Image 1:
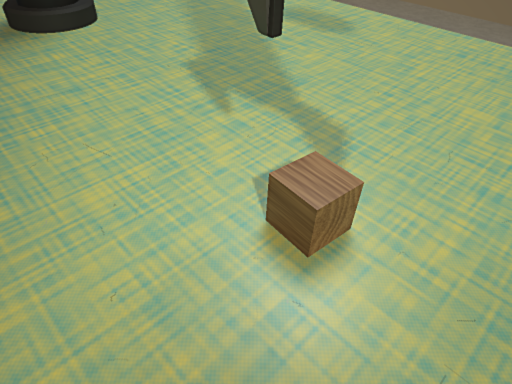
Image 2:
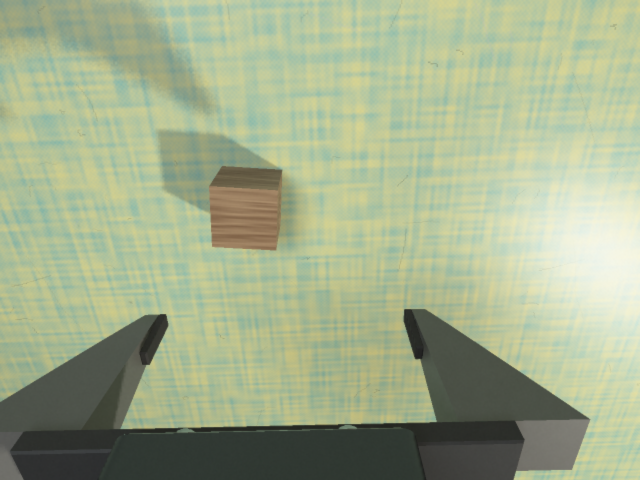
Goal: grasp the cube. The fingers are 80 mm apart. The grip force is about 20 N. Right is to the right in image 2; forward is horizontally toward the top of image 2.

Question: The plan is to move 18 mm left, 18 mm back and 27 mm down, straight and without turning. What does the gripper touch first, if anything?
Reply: Nothing

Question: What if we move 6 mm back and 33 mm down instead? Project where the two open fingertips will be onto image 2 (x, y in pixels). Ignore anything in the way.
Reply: (194, 282) and (387, 277)

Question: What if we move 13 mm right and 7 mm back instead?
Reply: (210, 335) and (440, 330)

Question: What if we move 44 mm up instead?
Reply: (115, 426) and (435, 419)

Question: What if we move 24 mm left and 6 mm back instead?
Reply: (100, 334) and (331, 329)

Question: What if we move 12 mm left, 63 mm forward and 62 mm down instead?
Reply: (160, 97) and (359, 93)

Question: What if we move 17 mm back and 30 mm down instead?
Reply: (195, 308) and (386, 304)
